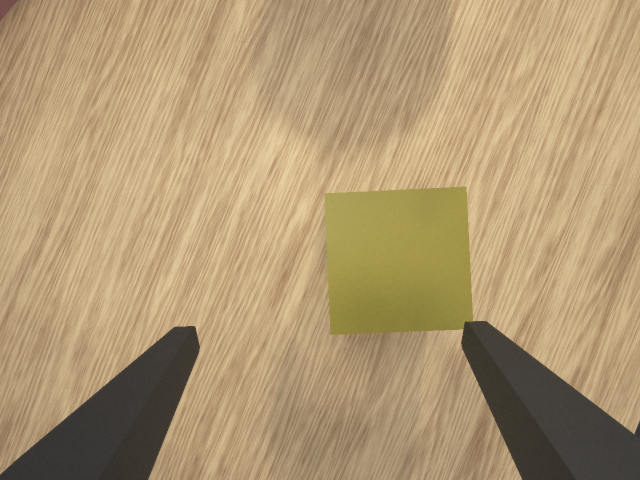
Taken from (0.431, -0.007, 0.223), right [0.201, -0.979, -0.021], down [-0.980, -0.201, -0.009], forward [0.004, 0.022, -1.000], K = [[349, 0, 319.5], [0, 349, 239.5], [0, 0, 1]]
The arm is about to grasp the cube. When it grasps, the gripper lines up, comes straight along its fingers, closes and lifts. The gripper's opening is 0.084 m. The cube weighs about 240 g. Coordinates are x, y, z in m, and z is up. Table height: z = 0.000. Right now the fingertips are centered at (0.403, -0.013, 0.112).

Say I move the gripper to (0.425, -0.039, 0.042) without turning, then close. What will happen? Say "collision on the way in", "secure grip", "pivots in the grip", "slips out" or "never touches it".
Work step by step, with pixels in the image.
Open fingertips: (304, 268) and (467, 265)
Their height above the table: 0.042 m
Way in: clear.
The fingers overlap it by 0.027 m from their tips.
Width at the pads: 0.063 m
Once gripped, the pads press on it head-on.
Weight: about 240 g
Center of mass: (386, 257)
The pads can hold that.
Answer: secure grip

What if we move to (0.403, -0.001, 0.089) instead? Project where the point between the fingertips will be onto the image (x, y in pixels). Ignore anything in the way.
(297, 312)

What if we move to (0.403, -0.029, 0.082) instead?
(366, 322)
